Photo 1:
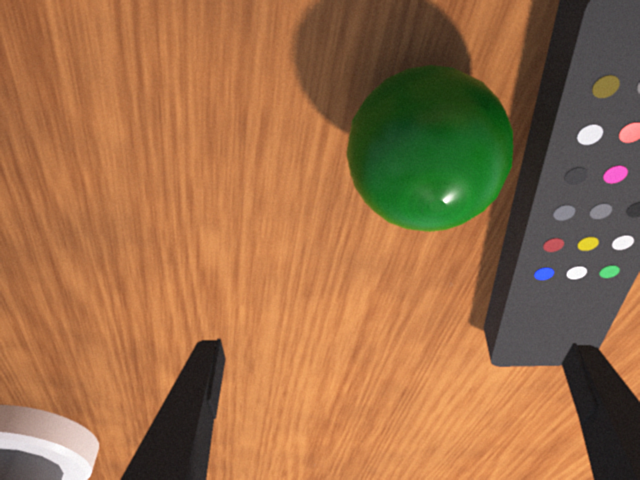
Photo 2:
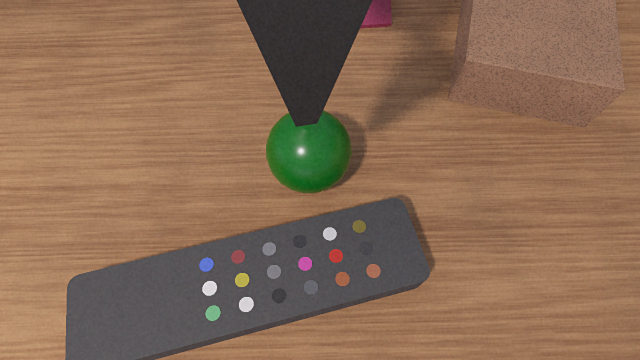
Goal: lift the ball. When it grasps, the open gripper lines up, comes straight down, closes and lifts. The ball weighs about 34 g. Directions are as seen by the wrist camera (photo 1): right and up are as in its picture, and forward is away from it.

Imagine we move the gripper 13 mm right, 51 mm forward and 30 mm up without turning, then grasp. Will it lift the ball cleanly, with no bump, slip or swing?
No.

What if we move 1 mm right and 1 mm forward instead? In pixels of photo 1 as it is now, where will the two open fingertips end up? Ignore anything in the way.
(227, 347) and (566, 351)

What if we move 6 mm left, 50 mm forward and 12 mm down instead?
(231, 354) and (474, 358)

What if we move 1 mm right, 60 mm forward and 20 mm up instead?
(258, 252) and (487, 254)
